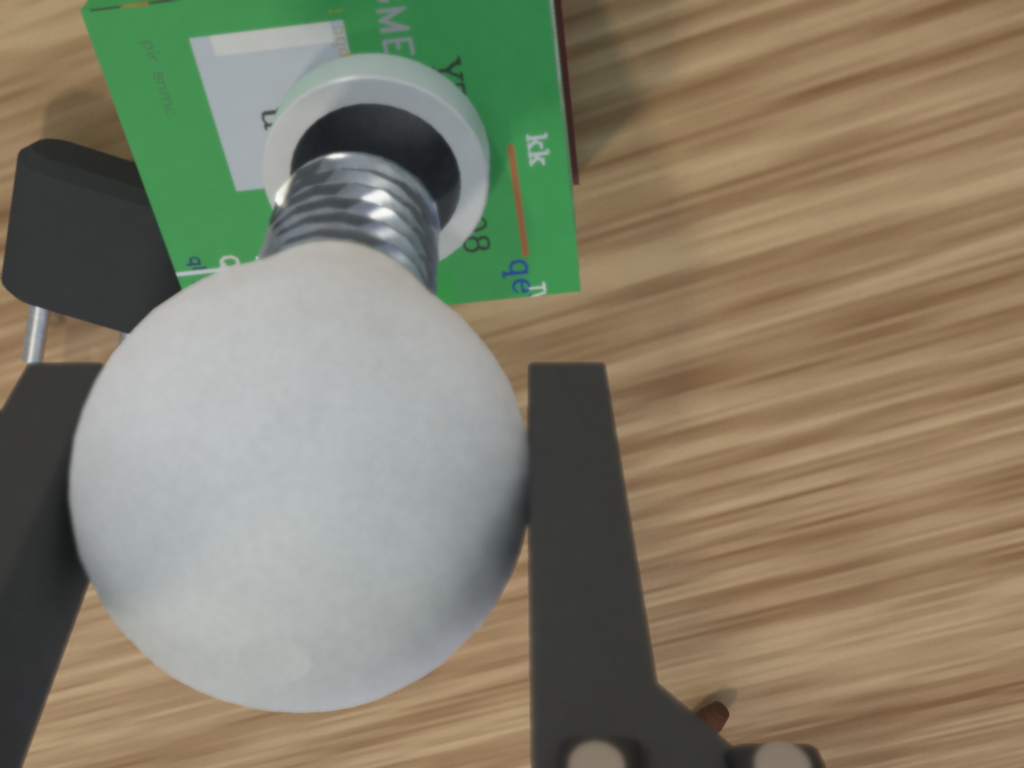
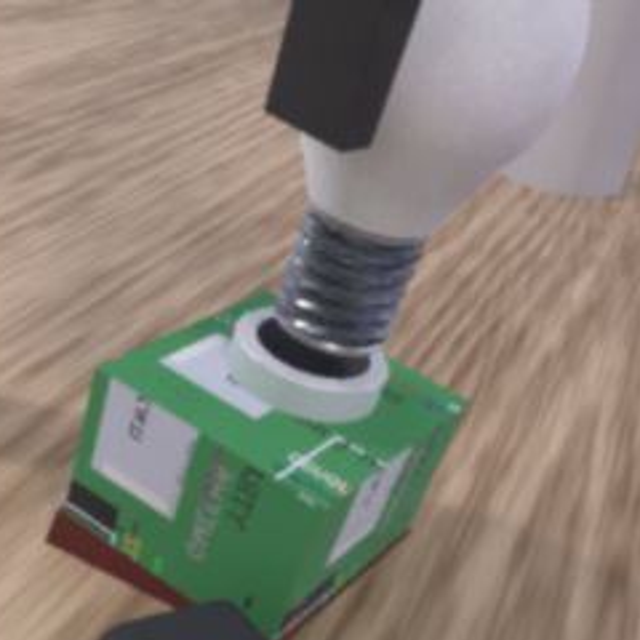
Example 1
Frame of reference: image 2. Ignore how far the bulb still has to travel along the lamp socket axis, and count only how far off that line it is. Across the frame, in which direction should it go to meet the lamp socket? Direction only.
left

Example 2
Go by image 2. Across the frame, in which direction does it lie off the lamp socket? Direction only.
right

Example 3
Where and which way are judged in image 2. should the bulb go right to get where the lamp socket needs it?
no

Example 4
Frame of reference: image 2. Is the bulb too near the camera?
Yes
